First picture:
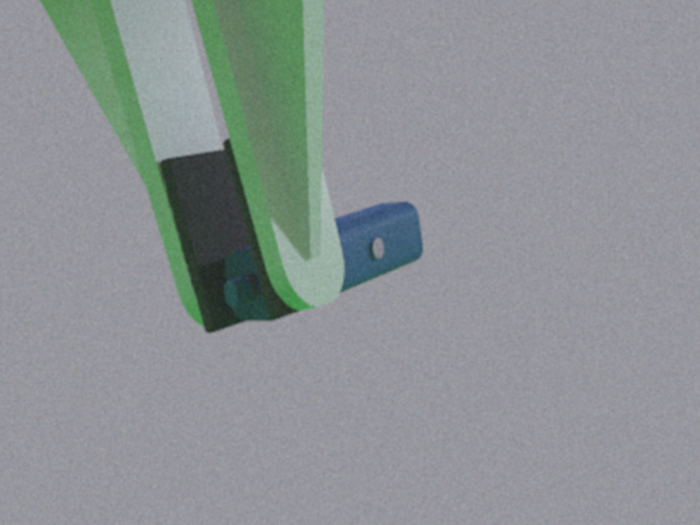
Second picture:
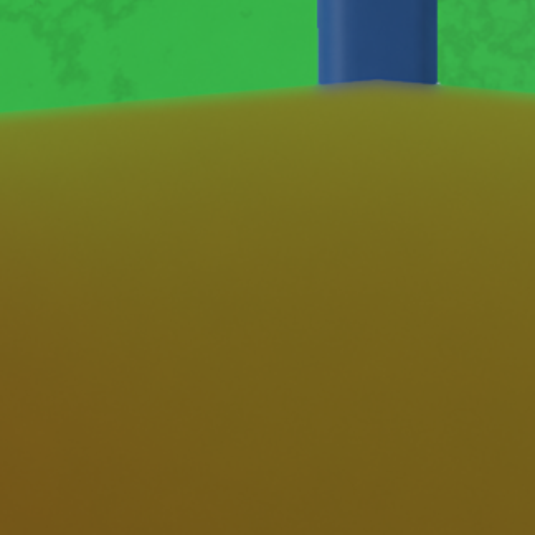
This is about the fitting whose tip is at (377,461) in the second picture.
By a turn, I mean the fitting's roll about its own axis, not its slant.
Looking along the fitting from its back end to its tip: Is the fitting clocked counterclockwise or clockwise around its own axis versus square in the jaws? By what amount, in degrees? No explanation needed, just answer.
counterclockwise, 9°
